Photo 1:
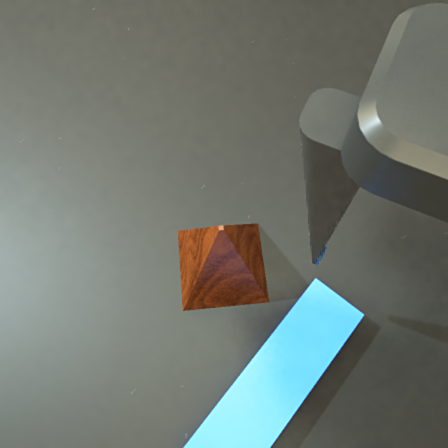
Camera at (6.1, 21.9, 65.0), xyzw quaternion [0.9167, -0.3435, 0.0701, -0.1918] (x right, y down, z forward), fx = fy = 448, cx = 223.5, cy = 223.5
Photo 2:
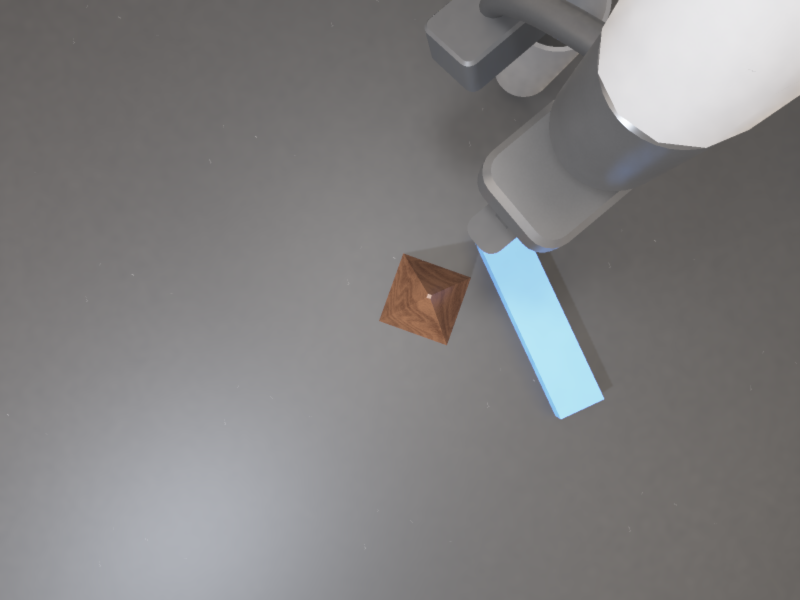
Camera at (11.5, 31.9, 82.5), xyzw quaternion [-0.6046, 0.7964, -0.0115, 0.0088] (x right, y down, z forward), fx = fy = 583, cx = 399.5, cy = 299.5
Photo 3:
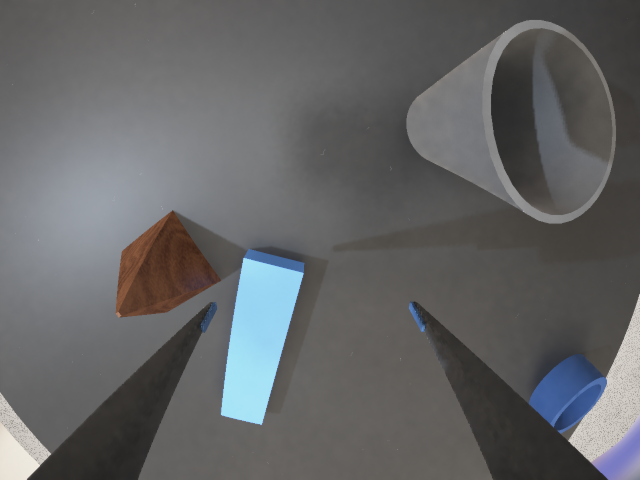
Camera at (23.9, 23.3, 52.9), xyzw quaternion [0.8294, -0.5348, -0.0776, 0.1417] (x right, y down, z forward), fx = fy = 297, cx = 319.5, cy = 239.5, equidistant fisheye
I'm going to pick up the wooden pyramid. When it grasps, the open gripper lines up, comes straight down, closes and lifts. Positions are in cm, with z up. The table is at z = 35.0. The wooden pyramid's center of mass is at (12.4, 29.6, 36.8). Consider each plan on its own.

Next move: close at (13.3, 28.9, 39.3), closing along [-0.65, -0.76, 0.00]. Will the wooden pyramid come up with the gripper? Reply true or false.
true

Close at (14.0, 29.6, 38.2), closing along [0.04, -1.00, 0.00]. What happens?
It slips out as the fingers close.

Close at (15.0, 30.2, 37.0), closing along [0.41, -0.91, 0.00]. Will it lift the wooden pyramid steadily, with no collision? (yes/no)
no

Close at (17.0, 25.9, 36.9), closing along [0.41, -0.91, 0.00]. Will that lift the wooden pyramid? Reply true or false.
false

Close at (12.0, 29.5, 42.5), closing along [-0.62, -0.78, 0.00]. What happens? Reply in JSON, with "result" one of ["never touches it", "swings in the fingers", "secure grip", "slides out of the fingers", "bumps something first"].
{"result": "never touches it"}

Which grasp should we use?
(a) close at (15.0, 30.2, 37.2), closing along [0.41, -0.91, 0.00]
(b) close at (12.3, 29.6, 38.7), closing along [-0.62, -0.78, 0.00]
(b)
